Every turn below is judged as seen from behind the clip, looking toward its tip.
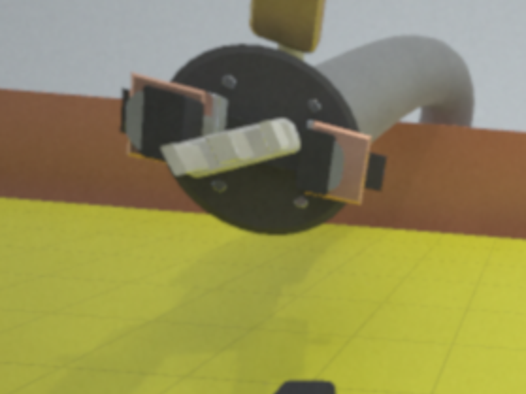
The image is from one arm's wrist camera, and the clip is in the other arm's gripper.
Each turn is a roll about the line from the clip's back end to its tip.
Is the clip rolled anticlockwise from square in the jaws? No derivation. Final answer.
no

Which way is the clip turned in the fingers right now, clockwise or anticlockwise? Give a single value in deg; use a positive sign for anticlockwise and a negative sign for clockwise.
-29
